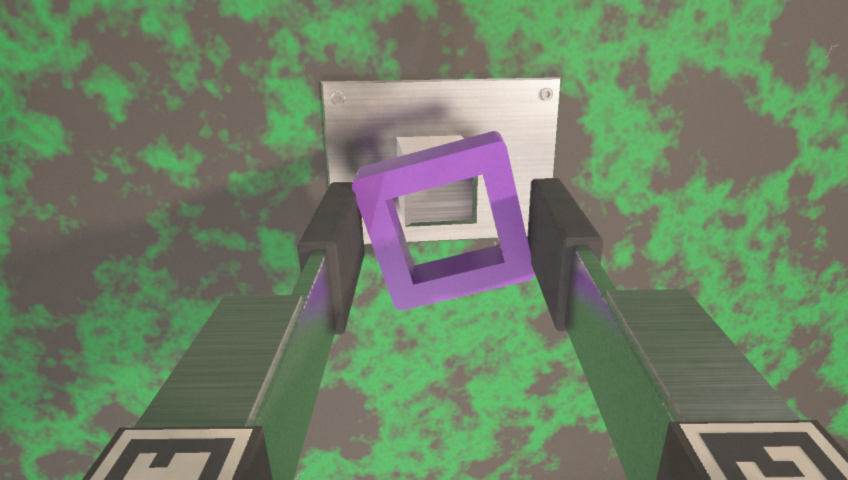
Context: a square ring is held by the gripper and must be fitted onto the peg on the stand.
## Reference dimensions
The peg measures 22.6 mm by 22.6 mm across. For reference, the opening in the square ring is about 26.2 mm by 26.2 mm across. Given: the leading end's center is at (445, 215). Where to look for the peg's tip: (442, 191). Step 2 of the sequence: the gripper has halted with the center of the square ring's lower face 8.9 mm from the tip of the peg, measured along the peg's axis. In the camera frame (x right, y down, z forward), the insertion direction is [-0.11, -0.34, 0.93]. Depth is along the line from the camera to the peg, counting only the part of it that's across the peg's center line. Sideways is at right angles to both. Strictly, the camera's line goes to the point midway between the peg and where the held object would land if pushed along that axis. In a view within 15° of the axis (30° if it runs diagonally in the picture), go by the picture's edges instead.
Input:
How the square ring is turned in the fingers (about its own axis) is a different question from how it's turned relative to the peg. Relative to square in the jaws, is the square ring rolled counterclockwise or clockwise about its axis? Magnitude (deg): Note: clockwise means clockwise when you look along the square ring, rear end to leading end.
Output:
Counterclockwise, 14°
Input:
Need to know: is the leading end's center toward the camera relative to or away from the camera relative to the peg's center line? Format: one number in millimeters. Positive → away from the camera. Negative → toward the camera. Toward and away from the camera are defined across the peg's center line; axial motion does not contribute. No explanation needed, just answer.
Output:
4.0
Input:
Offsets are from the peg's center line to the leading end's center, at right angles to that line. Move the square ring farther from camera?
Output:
No
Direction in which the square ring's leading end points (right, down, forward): [0.01, -0.41, 0.91]
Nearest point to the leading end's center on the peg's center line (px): (446, 200)
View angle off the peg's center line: 17°
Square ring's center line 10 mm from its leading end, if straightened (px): (450, 226)
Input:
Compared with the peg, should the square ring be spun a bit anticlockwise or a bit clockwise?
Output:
clockwise
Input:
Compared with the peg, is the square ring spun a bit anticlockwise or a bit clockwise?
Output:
anticlockwise
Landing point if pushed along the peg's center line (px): (441, 206)
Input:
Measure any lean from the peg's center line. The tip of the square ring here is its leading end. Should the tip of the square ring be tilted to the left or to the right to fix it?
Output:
The tip should be tilted to the left.
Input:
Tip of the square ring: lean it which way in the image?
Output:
Left
